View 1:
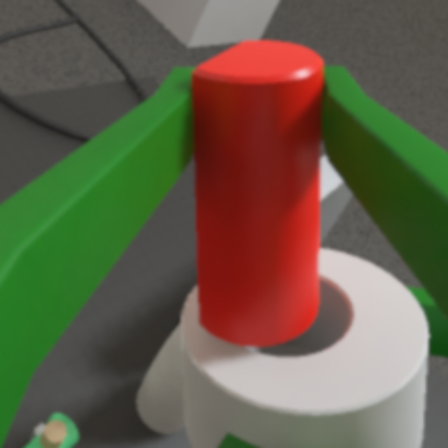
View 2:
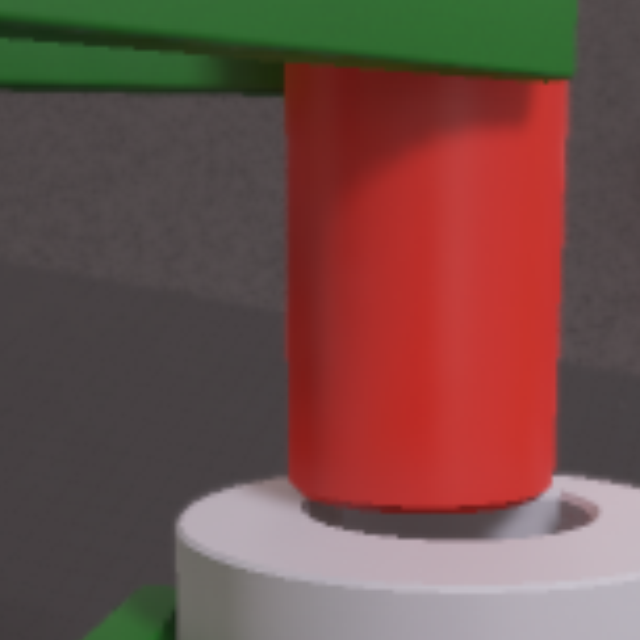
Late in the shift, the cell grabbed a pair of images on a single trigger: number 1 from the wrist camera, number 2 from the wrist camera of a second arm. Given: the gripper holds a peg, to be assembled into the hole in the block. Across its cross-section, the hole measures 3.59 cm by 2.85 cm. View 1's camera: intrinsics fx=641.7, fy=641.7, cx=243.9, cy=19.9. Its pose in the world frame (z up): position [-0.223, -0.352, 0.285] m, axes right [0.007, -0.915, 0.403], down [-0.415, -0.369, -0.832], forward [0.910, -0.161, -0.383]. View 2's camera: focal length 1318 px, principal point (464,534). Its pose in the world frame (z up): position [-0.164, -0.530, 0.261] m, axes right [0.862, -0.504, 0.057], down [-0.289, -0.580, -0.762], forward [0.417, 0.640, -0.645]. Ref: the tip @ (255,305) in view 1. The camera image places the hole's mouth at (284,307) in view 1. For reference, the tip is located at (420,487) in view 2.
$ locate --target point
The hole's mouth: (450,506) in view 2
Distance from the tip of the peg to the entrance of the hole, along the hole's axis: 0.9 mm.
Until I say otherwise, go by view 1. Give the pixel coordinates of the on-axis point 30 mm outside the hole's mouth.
(284,208)
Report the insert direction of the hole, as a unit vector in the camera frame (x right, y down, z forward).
[0.01, 0.98, 0.22]
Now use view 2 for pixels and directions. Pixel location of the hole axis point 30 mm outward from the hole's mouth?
(455,263)
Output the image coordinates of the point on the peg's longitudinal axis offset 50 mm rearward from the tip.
(426,86)
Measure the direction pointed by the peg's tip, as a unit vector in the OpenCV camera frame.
[-0.02, 0.97, 0.23]
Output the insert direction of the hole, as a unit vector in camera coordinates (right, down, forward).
[-0.02, 0.97, 0.23]
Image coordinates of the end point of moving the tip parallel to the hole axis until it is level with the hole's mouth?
(420,494)
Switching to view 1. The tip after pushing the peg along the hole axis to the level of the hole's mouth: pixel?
(255,307)
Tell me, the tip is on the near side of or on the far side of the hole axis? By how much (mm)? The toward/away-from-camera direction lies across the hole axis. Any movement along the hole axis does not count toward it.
Near side, 0.3 mm
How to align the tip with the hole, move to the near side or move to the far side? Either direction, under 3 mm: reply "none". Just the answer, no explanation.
none
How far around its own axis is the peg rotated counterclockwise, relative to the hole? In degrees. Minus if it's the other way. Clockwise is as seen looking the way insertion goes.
4
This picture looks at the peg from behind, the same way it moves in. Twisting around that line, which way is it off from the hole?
Counterclockwise.
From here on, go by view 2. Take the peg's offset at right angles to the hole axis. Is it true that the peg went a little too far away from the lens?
Yes
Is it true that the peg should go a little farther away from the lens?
No
